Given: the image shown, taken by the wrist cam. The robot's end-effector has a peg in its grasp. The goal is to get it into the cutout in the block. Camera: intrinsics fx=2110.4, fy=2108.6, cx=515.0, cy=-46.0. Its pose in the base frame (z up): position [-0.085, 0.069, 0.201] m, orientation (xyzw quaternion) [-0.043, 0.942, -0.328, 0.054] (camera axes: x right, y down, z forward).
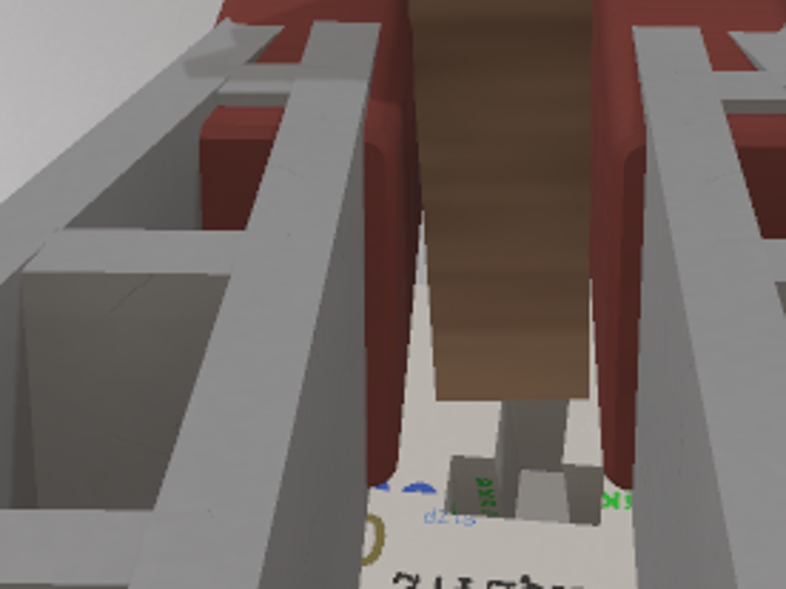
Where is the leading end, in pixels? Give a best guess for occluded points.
(513, 346)
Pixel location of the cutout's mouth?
(529, 446)
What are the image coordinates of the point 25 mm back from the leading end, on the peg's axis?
(504, 64)
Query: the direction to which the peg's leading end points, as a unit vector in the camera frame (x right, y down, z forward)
[0.02, 0.76, 0.65]
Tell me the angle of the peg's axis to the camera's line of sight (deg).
39°
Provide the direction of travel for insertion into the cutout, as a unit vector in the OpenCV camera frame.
[0.07, 0.62, 0.78]
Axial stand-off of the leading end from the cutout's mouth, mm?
16 mm
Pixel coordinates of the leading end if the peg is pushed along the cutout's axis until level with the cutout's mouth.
(530, 455)
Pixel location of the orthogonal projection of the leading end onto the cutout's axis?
(512, 337)
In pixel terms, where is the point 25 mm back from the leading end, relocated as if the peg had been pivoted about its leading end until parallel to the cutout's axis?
(479, 129)
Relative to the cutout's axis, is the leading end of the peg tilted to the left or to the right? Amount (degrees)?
left, 5°
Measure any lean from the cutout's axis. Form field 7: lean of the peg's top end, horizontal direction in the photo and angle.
Right, 5°
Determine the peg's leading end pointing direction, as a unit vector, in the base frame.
[0.03, 0.19, -0.98]
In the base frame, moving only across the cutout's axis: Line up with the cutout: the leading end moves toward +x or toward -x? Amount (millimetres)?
0 mm
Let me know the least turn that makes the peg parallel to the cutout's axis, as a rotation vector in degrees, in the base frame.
[-11, 2, 0]
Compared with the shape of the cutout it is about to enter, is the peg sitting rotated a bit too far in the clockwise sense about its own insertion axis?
No
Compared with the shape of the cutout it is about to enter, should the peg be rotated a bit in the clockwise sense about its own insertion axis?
Yes
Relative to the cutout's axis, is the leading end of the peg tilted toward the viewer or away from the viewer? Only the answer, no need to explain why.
toward
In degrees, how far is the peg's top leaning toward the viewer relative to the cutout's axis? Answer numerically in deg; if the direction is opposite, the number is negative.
-10
